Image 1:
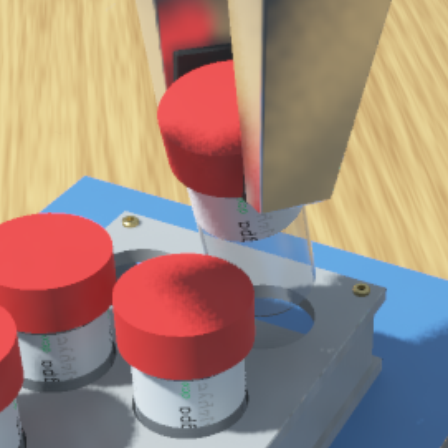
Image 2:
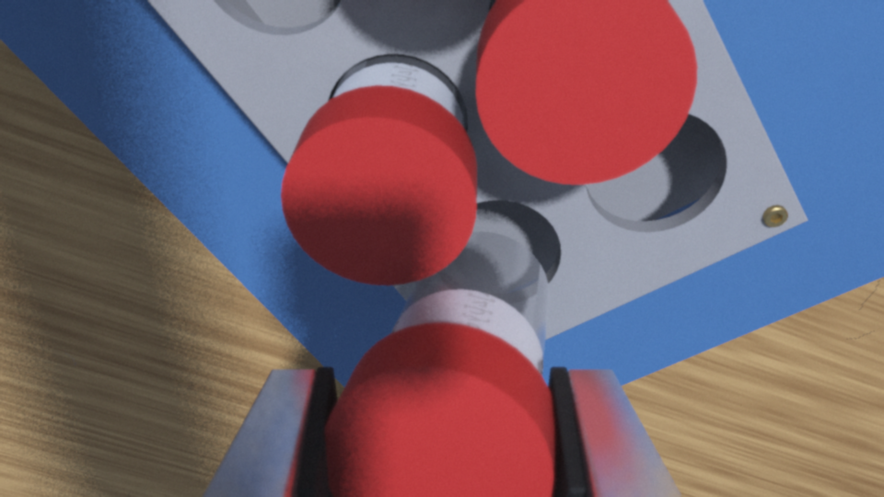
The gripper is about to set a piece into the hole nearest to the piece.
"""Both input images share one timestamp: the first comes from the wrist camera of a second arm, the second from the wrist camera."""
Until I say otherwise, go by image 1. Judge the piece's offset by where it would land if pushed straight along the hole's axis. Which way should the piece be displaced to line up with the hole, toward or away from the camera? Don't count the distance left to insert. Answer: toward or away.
away
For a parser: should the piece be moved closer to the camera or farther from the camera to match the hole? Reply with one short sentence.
It should be moved farther from the camera.
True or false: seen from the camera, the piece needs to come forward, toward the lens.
False
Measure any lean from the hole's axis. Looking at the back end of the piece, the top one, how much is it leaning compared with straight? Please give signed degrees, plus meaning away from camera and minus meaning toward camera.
-12°
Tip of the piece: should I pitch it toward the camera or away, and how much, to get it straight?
Toward, 12°
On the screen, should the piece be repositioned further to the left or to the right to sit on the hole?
It should be repositioned further to the left.
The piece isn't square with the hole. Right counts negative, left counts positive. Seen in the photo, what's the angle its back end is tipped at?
7°
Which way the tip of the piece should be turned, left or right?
It should be turned to the left.
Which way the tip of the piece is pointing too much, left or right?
It points too much to the right.
